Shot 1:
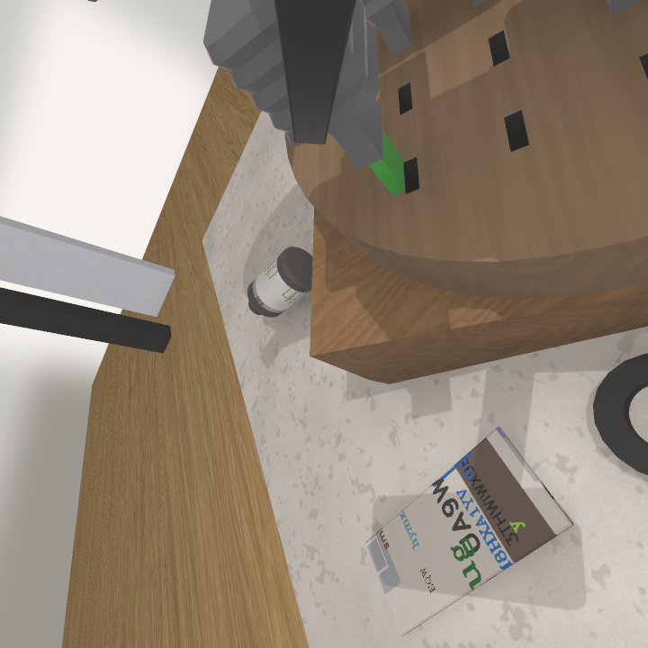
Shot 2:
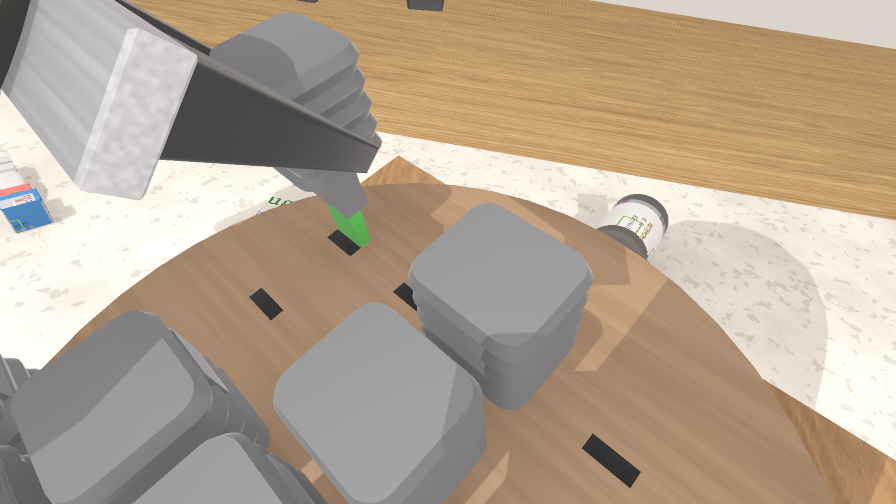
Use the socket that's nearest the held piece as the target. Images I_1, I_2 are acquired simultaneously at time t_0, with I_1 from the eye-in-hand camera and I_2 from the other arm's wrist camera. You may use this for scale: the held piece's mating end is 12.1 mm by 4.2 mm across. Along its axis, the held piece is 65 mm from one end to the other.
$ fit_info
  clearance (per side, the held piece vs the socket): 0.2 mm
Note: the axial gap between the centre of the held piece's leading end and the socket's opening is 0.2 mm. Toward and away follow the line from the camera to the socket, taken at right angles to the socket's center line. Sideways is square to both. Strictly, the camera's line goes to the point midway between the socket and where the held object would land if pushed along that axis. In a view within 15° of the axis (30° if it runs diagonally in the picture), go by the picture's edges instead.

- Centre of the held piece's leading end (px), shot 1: [398, 178]
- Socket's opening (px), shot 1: [411, 175]
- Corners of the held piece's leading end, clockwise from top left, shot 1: [391, 166], [403, 161], [405, 190], [393, 195]
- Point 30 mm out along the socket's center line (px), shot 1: [362, 104]
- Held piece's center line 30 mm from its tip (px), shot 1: [348, 109]
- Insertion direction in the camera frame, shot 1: [0.57, 0.30, 0.77]
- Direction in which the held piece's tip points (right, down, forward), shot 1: [0.56, 0.31, 0.77]
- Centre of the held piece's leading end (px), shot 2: [354, 235]
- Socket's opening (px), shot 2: [343, 242]
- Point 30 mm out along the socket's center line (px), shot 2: [314, 175]
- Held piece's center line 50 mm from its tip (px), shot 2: [303, 107]
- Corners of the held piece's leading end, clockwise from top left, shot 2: [339, 230], [348, 223], [370, 240], [361, 248]
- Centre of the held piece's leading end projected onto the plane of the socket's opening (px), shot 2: [355, 235]
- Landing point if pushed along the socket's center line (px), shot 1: [398, 178]
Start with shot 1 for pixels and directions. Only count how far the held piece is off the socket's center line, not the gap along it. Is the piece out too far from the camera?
Yes
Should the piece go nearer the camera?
Yes
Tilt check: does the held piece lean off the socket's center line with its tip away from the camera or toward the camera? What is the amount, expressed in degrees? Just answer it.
0 degrees
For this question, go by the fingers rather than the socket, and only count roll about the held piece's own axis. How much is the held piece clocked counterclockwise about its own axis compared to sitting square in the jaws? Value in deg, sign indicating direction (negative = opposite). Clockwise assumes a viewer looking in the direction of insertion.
0
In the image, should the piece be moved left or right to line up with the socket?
Right
